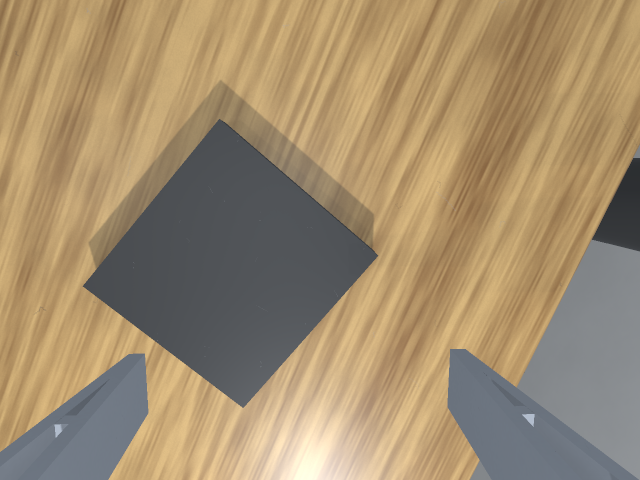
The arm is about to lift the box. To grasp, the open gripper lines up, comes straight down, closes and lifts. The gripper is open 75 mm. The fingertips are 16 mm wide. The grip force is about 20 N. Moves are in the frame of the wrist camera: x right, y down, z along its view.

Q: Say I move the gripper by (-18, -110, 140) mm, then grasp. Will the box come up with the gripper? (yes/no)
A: no

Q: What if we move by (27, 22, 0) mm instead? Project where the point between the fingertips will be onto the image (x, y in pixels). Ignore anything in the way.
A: (407, 467)

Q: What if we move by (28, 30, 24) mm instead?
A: (396, 454)

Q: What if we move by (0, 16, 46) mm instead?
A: (304, 386)
